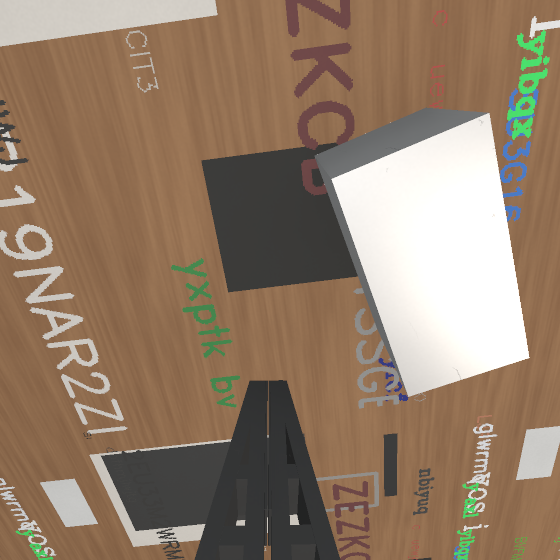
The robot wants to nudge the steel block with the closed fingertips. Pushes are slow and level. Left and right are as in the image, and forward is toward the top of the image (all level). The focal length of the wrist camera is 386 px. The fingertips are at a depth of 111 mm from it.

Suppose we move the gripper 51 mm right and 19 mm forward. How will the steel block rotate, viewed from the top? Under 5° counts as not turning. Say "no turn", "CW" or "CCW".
CCW
